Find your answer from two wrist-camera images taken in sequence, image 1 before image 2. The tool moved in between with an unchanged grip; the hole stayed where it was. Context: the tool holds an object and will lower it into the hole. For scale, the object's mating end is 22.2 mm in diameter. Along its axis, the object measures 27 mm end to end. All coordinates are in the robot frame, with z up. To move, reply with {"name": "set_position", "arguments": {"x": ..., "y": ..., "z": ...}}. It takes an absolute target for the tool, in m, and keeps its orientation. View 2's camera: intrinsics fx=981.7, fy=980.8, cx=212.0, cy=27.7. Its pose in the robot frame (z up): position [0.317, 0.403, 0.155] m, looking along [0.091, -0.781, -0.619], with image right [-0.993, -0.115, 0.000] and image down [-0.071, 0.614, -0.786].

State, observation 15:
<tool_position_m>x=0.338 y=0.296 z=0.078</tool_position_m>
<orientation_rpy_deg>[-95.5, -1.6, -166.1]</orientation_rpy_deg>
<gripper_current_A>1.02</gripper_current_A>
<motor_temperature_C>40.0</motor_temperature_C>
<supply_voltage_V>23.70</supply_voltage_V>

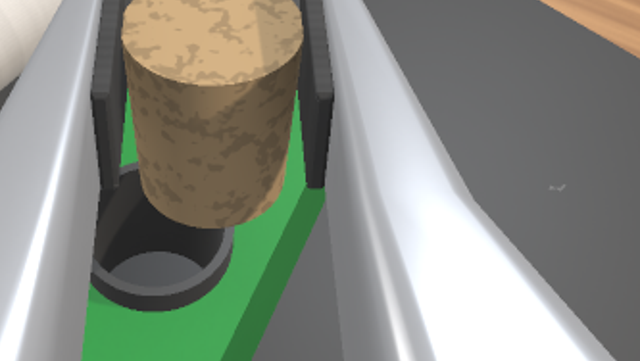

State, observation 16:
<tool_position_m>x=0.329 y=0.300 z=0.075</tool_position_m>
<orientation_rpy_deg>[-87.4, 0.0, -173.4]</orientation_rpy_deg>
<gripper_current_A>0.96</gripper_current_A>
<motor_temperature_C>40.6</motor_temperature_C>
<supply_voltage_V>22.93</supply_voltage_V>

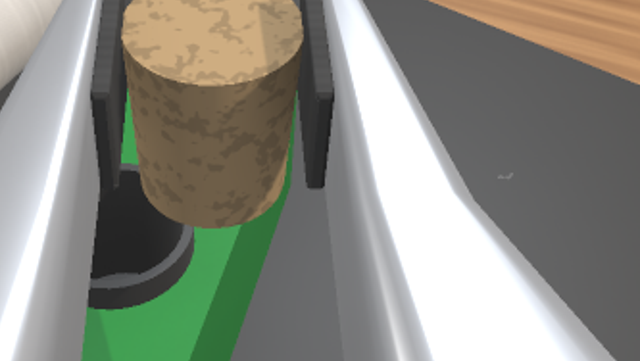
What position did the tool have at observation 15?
x=0.338 y=0.296 z=0.078
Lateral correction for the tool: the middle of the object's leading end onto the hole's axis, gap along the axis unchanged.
{"name": "set_position", "arguments": {"x": 0.345, "y": 0.299, "z": 0.075}}
